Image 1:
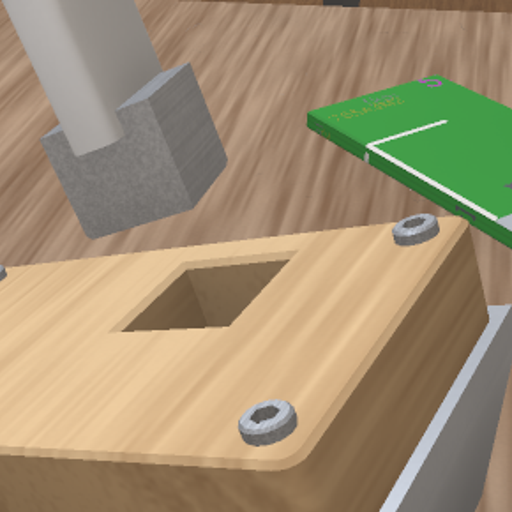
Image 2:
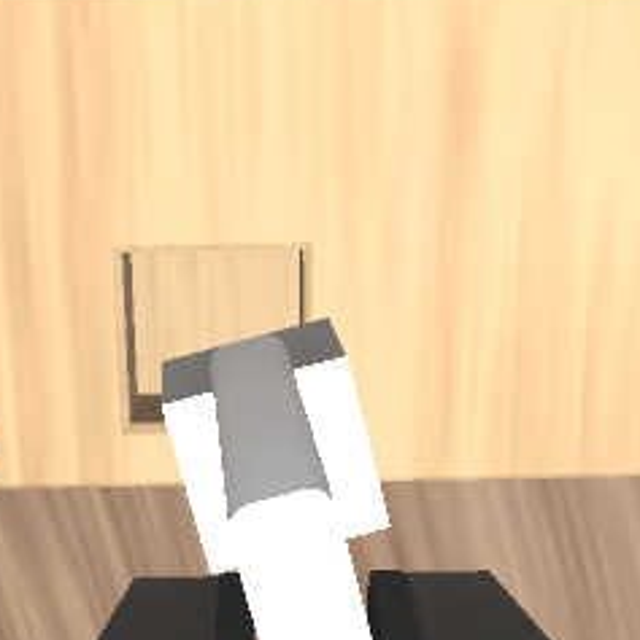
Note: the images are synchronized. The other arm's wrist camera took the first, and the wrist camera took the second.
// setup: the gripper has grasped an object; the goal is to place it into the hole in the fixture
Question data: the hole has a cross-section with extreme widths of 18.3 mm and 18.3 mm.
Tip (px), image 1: (160, 202)
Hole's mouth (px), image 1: (203, 291)
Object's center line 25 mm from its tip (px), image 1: (79, 15)
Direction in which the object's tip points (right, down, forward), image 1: [0.38, 0.81, 0.45]
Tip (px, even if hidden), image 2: (266, 415)
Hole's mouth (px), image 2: (214, 340)
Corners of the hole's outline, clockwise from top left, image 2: (121, 254), (303, 251), (304, 423), (129, 426)
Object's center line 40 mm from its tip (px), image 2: (307, 599)
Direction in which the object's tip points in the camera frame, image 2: [-0.07, -0.29, 0.95]
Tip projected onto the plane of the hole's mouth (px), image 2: (264, 380)
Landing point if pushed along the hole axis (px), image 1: (190, 278)

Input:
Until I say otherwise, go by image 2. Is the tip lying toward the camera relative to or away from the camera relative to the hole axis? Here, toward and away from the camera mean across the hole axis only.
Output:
Away

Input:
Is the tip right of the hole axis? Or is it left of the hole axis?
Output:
Right

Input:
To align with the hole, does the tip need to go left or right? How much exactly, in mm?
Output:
Left, 5.2 mm

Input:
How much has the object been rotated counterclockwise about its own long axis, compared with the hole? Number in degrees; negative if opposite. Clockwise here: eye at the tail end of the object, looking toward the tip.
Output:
+13.6

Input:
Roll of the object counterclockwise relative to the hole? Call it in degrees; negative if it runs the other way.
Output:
+13.6

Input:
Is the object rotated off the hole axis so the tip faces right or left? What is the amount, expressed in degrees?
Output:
Left, 3.2°

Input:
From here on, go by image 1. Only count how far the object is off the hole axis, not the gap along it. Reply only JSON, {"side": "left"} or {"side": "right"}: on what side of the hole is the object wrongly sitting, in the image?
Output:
{"side": "left"}

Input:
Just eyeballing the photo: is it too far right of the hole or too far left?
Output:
It's too far left.
